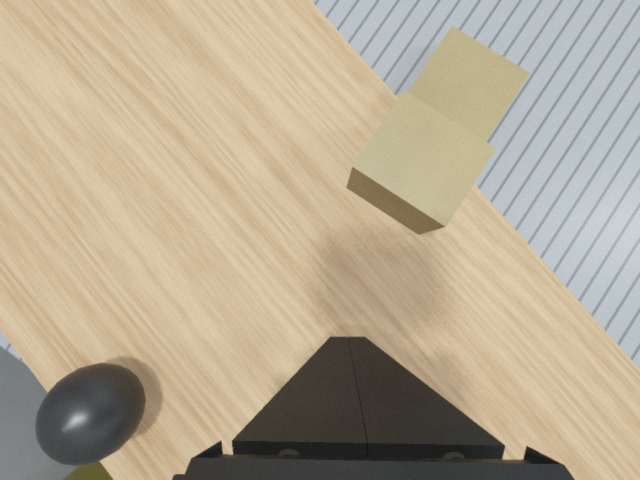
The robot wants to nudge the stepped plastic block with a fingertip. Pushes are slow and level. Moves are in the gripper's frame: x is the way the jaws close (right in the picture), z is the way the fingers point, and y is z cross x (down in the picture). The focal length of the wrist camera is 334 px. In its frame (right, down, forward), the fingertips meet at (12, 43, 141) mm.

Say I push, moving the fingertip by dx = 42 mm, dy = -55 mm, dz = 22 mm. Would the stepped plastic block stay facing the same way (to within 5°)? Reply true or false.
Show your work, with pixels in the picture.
The push goes from (347, 342) to (445, 204).
In the picture, it goes mostly up.
The center of mass is at (427, 145). Projected to the push's height, it's at (440, 131).
The push's line passes right of the center of mass.
Pushing up, right of the center of mass, turns it counterclockwise.
Answer: false

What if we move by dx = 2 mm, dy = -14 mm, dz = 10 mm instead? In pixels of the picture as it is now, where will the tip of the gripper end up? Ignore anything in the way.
(351, 300)

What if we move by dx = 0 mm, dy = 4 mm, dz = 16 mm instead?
(345, 329)

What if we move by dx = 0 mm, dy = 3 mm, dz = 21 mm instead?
(344, 322)

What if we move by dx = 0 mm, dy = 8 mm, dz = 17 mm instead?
(344, 336)

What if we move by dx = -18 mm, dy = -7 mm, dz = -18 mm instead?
(301, 356)
